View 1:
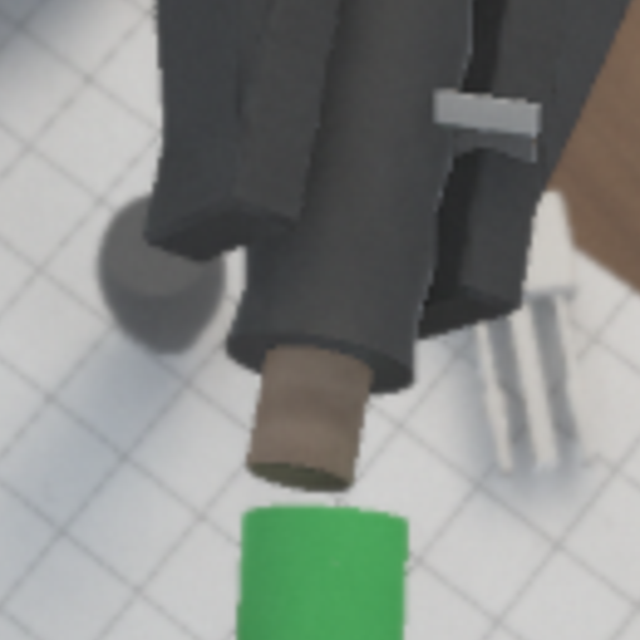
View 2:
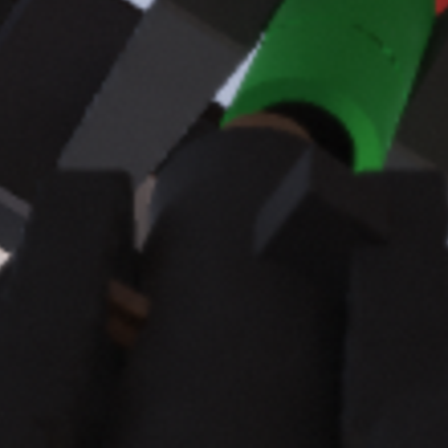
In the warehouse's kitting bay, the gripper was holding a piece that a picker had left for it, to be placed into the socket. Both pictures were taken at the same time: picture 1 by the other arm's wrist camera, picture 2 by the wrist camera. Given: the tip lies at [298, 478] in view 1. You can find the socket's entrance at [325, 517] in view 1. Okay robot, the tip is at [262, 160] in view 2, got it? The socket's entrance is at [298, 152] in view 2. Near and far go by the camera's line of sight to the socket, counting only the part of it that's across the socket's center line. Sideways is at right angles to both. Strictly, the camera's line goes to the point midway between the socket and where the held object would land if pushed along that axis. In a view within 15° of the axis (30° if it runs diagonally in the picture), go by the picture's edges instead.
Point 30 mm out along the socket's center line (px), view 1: [347, 61]
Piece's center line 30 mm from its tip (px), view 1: [377, 44]
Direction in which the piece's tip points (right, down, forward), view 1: [-0.18, 0.94, -0.30]
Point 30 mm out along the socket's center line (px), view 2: [182, 425]
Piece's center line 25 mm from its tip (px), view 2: [233, 385]
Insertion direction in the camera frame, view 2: [0.15, -0.48, 0.86]
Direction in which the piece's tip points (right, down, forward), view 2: [0.00, -0.48, 0.88]
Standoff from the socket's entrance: 2.4 mm
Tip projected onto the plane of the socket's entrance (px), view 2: [270, 142]
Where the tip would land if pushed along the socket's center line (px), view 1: [296, 515]
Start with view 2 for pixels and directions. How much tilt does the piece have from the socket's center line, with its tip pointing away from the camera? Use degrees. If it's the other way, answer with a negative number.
4
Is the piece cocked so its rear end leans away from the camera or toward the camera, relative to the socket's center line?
Toward
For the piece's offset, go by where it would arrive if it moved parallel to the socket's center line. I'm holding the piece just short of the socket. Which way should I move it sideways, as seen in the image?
Right.
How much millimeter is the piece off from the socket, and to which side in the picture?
1.9 mm to the left
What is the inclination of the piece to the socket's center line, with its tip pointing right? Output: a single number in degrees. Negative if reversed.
-8
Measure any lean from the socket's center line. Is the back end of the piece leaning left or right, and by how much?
Right, 8°
